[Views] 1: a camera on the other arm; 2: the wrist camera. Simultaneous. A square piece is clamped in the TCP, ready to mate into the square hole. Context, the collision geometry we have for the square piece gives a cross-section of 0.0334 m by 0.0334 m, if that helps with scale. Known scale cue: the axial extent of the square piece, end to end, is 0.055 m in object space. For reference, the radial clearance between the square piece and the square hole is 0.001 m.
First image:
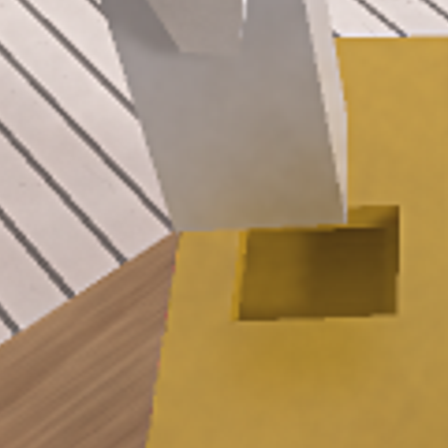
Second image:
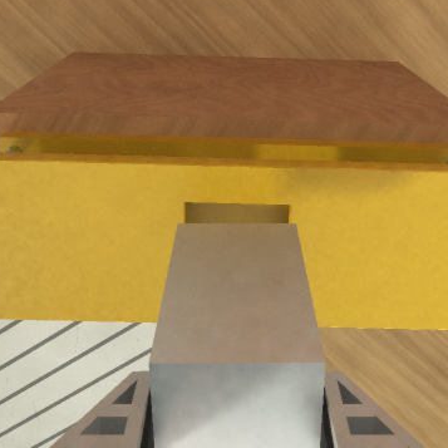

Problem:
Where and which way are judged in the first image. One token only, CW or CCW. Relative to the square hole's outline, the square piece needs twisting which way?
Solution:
CW

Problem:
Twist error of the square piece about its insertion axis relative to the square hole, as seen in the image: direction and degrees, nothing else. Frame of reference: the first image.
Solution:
counterclockwise 2°

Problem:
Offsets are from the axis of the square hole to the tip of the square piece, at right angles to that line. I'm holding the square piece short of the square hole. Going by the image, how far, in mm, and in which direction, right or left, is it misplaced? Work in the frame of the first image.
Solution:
6.7 mm, left

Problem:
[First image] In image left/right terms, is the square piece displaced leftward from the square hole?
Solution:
Yes
